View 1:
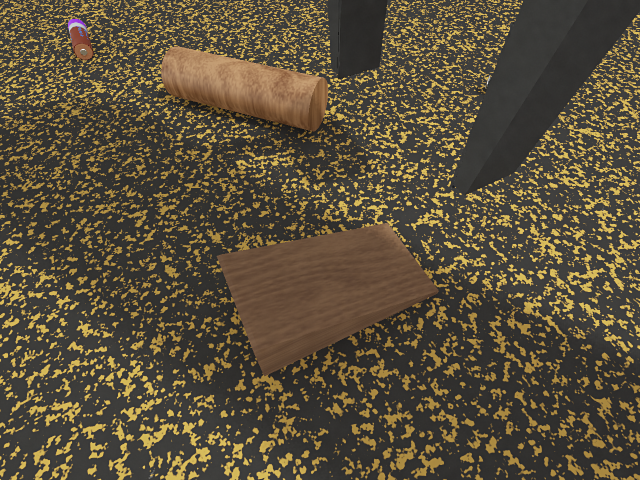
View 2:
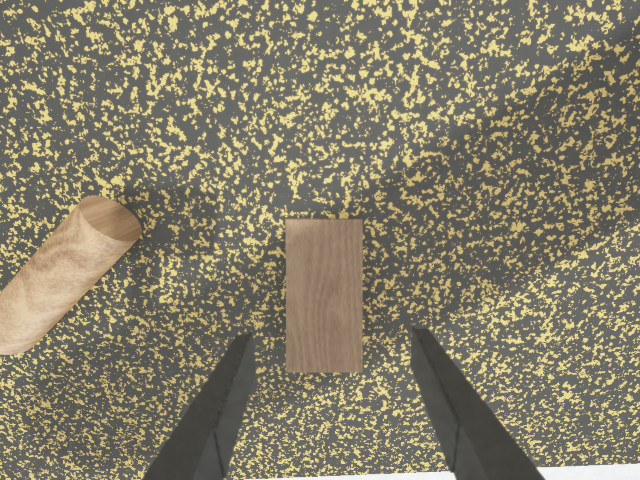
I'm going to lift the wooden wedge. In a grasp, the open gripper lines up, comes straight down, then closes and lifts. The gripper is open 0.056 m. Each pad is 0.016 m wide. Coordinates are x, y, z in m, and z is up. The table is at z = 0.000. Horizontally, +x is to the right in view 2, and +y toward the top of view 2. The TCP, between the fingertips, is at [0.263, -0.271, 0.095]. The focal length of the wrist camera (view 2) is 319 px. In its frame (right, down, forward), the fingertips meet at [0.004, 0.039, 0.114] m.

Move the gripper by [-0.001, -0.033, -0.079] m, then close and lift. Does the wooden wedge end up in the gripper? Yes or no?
Yes
